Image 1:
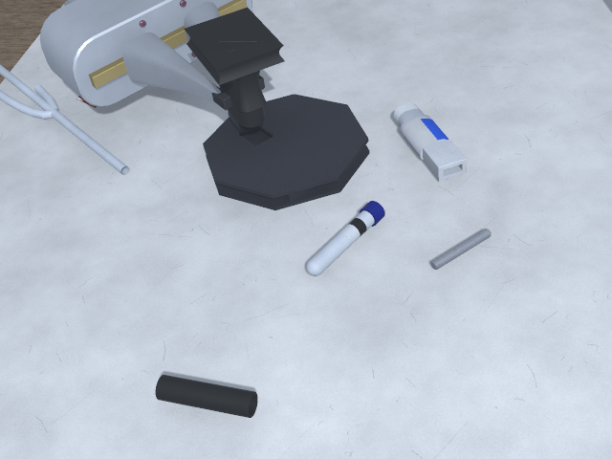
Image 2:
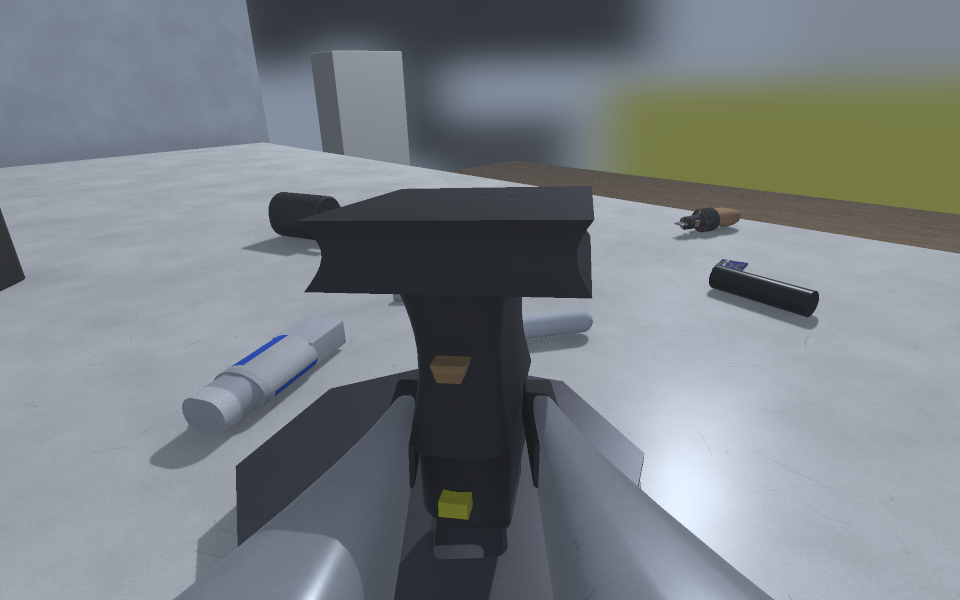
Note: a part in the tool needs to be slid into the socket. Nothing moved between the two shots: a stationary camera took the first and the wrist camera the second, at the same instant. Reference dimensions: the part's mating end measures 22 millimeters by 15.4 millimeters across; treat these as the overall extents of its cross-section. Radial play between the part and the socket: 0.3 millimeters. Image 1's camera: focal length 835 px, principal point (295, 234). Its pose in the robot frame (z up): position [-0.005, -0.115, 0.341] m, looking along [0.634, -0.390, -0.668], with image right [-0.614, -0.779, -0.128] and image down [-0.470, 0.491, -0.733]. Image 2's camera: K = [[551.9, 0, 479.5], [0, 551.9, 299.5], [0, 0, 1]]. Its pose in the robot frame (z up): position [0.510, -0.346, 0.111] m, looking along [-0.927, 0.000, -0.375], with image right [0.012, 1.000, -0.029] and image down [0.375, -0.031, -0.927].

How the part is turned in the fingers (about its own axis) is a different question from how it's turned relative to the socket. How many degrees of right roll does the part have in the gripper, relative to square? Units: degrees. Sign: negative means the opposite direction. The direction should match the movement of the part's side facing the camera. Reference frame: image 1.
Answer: -11
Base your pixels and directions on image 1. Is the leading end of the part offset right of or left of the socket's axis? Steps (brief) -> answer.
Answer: Leading end at (244, 120), socket at (255, 133)
Gap along the axis ≈ 10.6 mm
Pushed straight in, it lands at (247, 132)
Its miss has a component of 8.0 px left
Scale that way ≈ 1.46 px/mm
Offset = 8.0 / 1.46 = 5.5 mm
=> Left
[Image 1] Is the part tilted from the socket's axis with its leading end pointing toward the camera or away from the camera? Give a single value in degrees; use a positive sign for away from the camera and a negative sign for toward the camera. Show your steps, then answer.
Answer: If it were straight, the part would be seen about 56° from end-on
It's seen about 52° from end-on
Its top leans 56 - 52 = 4° toward the camera, so its leading end points away from the camera
=> 4
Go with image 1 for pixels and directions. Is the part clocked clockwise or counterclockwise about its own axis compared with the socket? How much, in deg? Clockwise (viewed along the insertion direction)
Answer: 11° clockwise
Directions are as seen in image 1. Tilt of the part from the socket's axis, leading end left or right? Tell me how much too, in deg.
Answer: 3° left
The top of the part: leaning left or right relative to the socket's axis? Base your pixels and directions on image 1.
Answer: Right
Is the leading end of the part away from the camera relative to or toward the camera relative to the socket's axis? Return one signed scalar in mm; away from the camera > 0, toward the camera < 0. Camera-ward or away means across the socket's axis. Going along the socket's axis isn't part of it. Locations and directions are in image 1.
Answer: 2.6
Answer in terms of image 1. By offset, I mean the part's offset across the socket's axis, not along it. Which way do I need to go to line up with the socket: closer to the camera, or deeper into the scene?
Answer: Closer to the camera.
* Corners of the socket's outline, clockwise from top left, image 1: (236, 132), (255, 121), (274, 134), (255, 145)
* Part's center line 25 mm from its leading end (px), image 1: (240, 90)
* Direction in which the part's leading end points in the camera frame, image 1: [0.07, 0.69, 0.73]
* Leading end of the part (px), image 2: (482, 496)
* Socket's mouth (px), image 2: (468, 517)
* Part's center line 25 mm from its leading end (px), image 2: (478, 395)
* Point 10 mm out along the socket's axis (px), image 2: (467, 484)
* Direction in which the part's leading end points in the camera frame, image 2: [0.03, 0.96, 0.28]
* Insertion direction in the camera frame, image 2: [0.03, 0.93, 0.37]
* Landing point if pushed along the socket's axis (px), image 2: (483, 532)
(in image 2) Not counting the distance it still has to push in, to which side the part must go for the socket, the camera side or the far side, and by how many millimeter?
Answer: To the far side, 5.0 mm.
